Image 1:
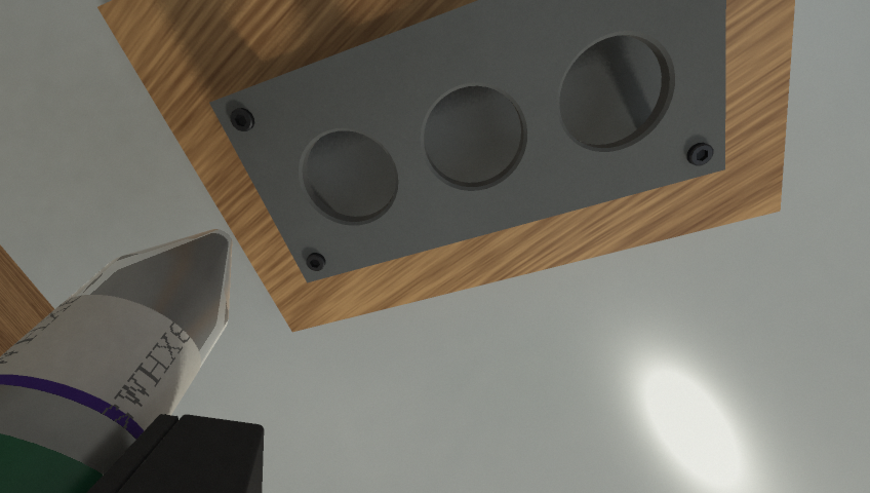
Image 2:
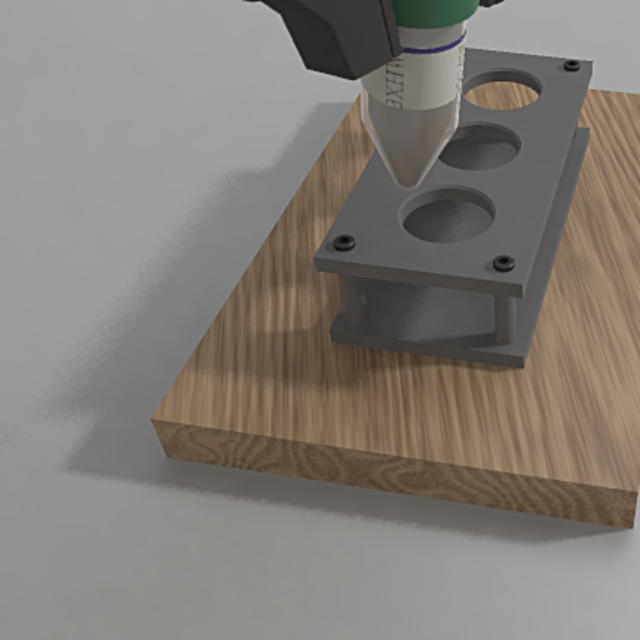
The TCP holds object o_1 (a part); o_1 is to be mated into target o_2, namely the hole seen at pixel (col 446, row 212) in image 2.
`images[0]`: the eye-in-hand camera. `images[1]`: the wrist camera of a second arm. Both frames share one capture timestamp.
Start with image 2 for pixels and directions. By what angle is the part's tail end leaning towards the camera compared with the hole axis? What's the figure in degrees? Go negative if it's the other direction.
+5.7
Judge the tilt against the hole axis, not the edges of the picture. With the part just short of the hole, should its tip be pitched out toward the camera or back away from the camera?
Out toward the camera
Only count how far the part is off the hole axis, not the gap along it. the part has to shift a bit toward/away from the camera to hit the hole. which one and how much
away, 19.1 mm
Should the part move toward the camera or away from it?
away
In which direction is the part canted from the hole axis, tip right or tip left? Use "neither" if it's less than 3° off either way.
left
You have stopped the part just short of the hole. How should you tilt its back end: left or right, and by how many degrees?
Left, 6.9°
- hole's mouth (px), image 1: (348, 179)
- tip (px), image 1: (219, 239)
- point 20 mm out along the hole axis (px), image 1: (324, 211)
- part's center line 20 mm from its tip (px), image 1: (154, 316)
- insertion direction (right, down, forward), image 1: [0.04, -0.45, 0.89]
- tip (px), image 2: (407, 183)
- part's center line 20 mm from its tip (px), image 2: (410, 103)
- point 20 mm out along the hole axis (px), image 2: (440, 140)
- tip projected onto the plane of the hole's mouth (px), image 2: (416, 266)
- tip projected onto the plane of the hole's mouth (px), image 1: (267, 198)
